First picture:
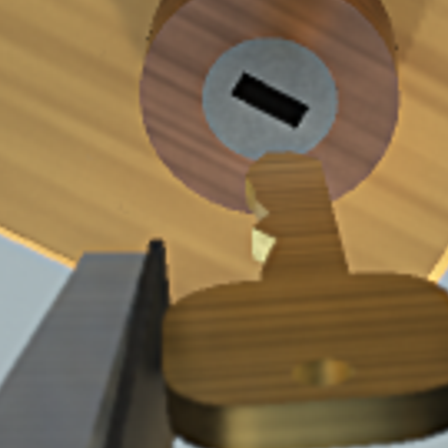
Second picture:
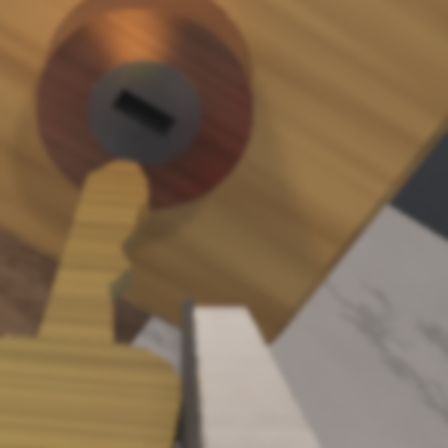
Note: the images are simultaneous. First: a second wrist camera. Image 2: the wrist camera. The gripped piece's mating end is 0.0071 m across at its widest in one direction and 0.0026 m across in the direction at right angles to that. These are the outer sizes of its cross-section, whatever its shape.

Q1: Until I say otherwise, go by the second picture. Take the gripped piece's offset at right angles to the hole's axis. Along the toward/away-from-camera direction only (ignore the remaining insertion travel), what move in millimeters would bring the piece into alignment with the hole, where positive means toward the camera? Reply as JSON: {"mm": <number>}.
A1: {"mm": 0.6}

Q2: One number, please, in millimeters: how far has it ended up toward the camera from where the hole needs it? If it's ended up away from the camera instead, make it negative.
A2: -0.6 mm

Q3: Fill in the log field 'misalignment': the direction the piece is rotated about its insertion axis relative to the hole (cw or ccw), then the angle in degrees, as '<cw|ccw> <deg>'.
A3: ccw 31.9

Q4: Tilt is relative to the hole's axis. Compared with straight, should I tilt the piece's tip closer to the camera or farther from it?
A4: Farther from the camera.

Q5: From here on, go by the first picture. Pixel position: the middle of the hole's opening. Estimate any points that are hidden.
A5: [270, 100]

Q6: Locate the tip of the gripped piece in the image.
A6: [278, 165]

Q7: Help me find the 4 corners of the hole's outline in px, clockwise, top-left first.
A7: [243, 71], [310, 106], [295, 129], [229, 94]

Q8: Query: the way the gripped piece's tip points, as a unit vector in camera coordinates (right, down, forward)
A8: [-0.13, -0.37, 0.92]

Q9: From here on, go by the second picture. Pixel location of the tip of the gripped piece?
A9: [126, 171]

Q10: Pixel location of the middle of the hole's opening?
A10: [144, 113]

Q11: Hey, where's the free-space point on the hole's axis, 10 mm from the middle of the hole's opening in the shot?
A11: [139, 149]

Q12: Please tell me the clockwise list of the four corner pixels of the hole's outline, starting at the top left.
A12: [123, 87], [177, 119], [164, 138], [110, 106]

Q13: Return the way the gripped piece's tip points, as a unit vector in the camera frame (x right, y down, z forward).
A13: [0.13, -0.61, 0.78]

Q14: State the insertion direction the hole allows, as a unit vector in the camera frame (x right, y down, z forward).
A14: [0.04, -0.50, 0.86]

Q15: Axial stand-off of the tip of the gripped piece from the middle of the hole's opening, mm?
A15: 14.9 mm

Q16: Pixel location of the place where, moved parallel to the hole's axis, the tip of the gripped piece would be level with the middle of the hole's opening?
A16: [133, 116]

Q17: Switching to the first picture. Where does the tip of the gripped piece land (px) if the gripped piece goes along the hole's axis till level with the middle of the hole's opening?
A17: [282, 95]

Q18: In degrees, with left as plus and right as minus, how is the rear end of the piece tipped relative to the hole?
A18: -4.4°

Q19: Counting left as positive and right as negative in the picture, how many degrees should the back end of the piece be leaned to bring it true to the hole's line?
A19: 4.4°

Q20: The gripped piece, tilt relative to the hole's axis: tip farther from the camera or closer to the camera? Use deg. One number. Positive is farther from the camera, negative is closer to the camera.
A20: +8.3

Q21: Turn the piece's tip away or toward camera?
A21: toward
